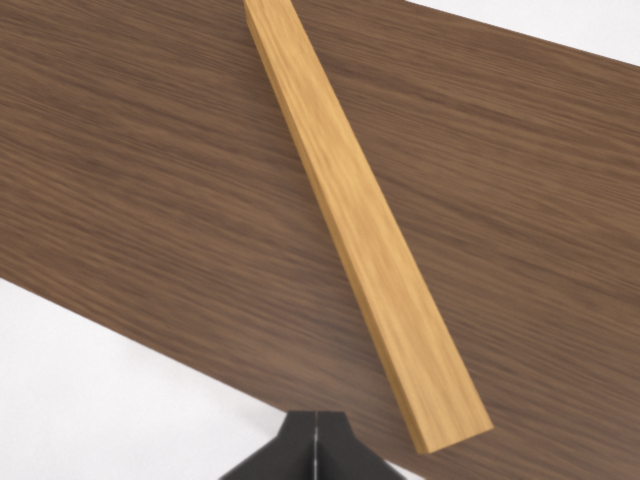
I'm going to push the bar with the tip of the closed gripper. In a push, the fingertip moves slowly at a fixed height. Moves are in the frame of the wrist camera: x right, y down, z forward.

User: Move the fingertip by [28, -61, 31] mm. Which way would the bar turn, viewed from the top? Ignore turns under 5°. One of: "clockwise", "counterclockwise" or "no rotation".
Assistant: counterclockwise

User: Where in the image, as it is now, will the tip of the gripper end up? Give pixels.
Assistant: [388, 249]

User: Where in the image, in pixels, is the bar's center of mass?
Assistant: [335, 168]
